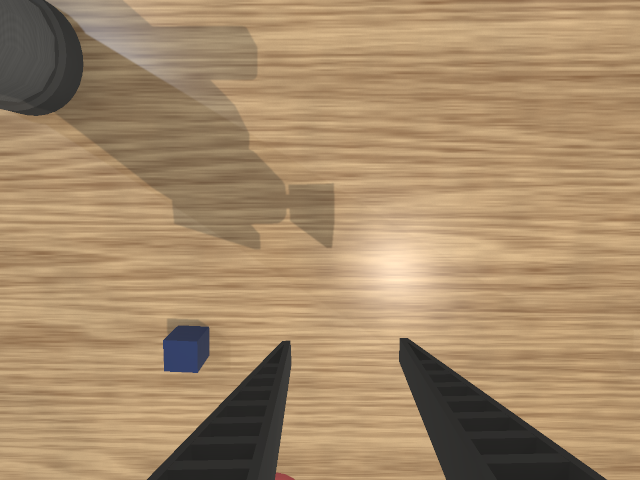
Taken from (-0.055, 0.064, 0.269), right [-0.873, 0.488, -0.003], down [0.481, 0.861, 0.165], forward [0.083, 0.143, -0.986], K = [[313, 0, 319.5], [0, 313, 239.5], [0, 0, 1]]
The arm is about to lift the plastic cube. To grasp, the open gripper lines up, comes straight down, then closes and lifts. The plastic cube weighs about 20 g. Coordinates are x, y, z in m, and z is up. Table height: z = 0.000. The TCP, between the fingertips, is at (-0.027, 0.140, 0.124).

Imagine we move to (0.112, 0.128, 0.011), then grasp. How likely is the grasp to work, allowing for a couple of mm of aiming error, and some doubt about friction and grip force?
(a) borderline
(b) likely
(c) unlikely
b

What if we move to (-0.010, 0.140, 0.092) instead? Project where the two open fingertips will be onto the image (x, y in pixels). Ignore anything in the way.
(272, 337) and (361, 335)

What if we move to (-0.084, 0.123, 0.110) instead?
(373, 262) and (477, 259)

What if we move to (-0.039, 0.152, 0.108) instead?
(323, 344) and (420, 342)

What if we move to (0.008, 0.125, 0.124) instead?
(216, 359) and (323, 356)
